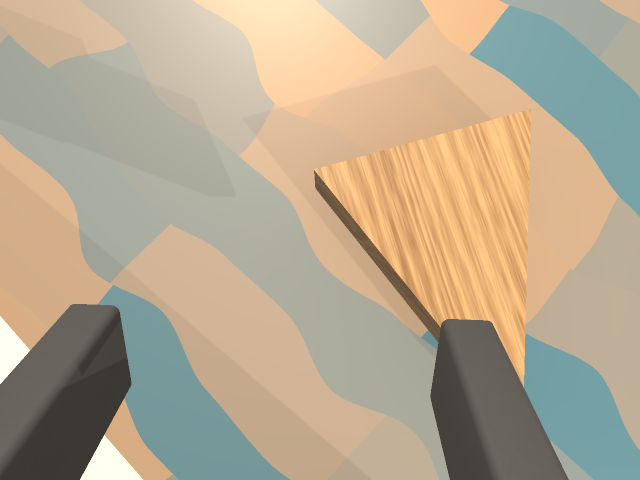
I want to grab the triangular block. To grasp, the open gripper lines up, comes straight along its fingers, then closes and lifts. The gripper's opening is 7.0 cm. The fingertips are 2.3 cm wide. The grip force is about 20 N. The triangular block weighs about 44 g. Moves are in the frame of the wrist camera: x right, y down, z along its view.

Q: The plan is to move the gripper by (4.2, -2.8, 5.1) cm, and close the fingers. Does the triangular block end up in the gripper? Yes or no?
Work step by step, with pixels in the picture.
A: Open fingertips: (312, 227) and (525, 235)
Their height above the table: 1.3 cm
Way in: clear.
The fingers overlap it by 1.9 cm from their tips.
Width at the pads: 5.9 cm
Once gripped, the pads press on it about 20° from head-on.
Weight: about 44 g
Center of mass: (446, 235)
The pads can hold that.
Answer: Yes
